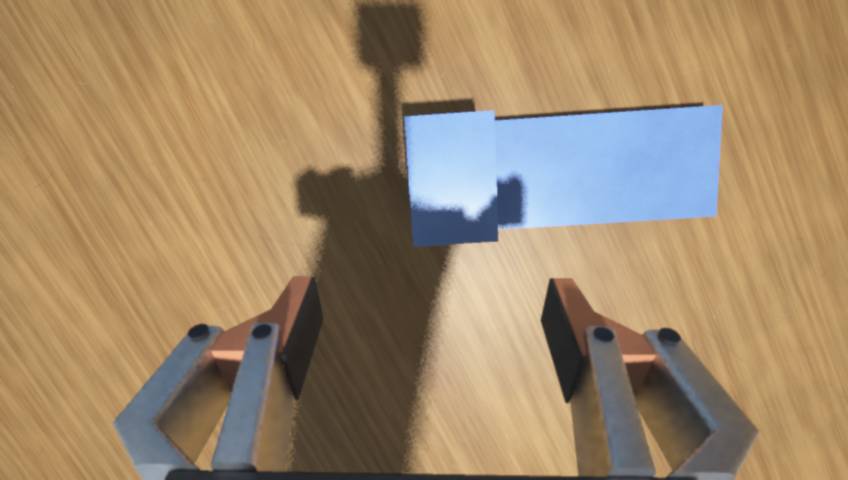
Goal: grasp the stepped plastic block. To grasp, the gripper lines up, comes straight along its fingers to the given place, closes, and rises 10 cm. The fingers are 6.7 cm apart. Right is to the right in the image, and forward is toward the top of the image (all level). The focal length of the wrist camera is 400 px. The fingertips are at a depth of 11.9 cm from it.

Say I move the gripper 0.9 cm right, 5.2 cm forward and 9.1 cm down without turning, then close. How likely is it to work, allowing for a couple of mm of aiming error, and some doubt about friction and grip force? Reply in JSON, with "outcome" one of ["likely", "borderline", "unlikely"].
{"outcome": "likely"}

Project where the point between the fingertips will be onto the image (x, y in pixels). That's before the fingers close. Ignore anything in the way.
[449, 143]

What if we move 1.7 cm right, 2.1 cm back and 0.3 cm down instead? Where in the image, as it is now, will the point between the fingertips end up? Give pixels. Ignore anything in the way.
[484, 360]

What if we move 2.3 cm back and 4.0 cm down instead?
[431, 324]

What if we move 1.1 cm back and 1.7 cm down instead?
[430, 314]

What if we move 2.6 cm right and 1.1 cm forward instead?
[520, 262]

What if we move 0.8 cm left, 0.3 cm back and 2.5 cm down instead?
[408, 285]

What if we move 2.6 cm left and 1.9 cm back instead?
[345, 357]

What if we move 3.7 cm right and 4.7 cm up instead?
[633, 380]
